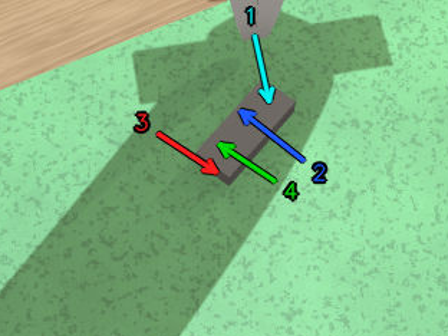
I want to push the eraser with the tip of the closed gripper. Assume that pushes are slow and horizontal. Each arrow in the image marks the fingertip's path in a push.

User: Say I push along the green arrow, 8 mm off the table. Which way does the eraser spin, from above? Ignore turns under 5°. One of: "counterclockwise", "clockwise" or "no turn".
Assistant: clockwise
